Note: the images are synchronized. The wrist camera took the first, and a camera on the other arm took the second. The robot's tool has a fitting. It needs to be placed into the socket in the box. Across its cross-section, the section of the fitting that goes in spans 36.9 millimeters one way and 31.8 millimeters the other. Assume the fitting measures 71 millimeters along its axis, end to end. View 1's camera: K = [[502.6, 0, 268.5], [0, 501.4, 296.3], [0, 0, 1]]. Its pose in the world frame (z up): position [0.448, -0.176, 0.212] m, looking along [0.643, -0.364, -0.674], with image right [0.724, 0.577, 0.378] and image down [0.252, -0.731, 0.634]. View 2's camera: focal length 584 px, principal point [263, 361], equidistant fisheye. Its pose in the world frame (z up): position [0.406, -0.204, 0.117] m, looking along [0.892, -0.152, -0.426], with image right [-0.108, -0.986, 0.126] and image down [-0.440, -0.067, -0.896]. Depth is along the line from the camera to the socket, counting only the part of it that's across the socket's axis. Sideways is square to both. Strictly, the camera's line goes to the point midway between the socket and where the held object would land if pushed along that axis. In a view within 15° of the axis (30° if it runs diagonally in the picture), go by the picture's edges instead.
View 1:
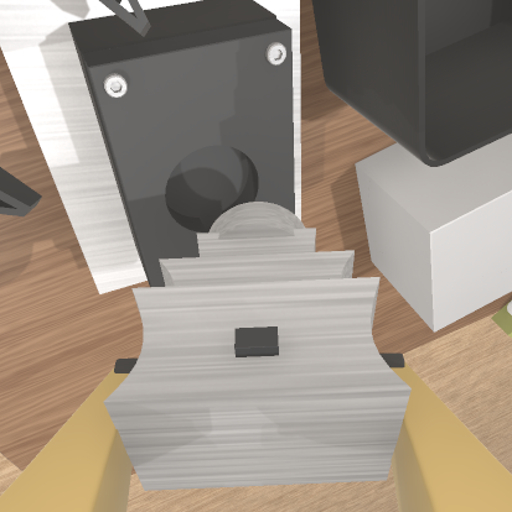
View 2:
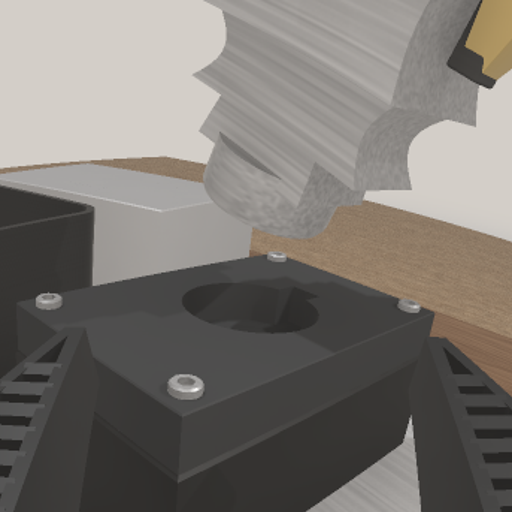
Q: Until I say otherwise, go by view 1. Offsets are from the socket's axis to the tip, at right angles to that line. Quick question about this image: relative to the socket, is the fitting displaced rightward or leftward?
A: It's displaced rightward.

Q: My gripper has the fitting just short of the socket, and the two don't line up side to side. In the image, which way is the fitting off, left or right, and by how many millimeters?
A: Right, 3 mm

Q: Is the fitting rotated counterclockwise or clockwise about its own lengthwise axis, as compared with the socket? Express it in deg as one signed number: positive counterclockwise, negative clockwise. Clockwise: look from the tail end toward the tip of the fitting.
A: -1

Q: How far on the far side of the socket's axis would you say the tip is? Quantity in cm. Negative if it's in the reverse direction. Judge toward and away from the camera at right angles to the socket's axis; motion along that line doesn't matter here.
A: 0.9

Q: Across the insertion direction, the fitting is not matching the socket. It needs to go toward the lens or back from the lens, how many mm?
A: Toward the lens, 9 mm.

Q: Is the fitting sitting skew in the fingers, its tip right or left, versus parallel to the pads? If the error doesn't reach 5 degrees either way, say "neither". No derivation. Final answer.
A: neither
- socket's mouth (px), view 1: [213, 191]
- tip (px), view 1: [258, 242]
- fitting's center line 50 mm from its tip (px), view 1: [260, 368]
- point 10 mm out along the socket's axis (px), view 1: [222, 206]
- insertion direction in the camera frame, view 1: [-0.38, -0.63, 0.67]
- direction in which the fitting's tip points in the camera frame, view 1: [-0.03, -0.69, 0.72]
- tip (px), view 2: [263, 202]
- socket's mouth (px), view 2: [250, 305]
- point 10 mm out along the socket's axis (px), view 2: [255, 264]
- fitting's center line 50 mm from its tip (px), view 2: [354, 9]
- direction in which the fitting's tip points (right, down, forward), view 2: [-0.37, 0.70, 0.60]
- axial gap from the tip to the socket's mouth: 2.3 cm
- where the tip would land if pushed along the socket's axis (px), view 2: [252, 291]
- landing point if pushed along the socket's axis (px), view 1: [234, 205]

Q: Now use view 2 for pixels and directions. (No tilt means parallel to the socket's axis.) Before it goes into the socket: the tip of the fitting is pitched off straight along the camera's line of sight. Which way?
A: Away from the lens
